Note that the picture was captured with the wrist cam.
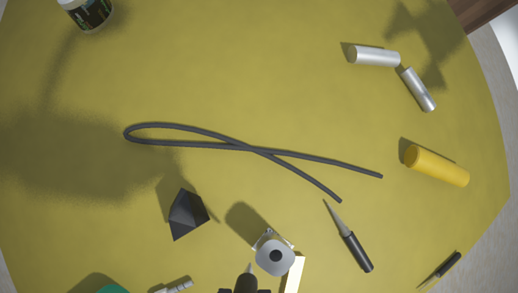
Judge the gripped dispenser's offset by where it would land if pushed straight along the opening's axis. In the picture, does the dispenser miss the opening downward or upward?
It misses downward in the picture.

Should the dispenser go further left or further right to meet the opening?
right
